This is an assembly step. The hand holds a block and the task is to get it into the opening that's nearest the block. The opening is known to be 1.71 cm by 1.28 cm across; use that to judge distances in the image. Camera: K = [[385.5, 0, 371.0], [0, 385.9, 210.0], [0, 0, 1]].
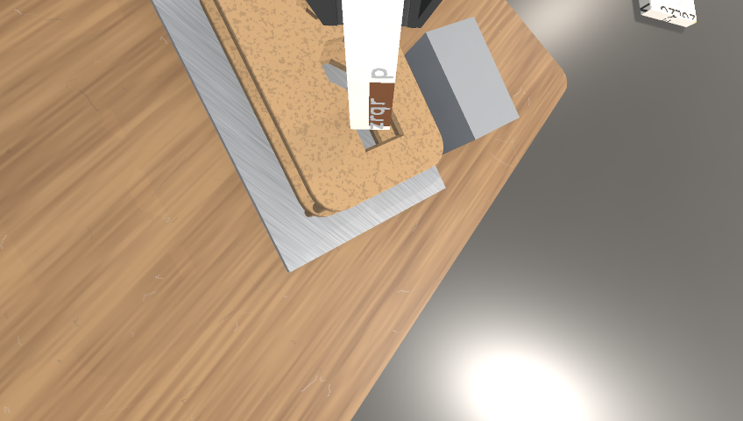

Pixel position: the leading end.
x=370, y=117

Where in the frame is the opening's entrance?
x=377, y=126

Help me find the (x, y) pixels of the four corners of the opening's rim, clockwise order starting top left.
x=352, y=118, x=387, y=104, x=400, y=133, x=366, y=148

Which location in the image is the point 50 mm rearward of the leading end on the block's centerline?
x=372, y=10

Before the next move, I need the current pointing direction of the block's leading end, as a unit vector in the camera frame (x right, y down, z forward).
[-0.01, 0.34, 0.94]

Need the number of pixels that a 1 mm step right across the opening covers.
2.3

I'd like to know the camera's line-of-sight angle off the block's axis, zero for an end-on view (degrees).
33.2°

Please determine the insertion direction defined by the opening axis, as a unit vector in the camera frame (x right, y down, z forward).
[-0.38, 0.12, 0.92]

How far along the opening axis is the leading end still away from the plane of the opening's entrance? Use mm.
4.8 mm

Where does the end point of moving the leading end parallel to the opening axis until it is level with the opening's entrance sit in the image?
x=365, y=122

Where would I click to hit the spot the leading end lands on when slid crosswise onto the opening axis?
x=382, y=122

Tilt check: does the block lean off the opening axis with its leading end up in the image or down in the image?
down

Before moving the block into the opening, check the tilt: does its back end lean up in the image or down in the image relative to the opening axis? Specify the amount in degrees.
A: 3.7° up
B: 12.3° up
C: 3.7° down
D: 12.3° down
B

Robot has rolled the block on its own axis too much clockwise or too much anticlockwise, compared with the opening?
clockwise

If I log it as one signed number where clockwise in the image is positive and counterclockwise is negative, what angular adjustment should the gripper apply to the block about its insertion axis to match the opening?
-31.6°

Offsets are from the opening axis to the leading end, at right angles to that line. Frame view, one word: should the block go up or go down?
down

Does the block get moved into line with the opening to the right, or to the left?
right

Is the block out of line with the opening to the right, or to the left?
left

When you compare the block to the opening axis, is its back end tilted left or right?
left
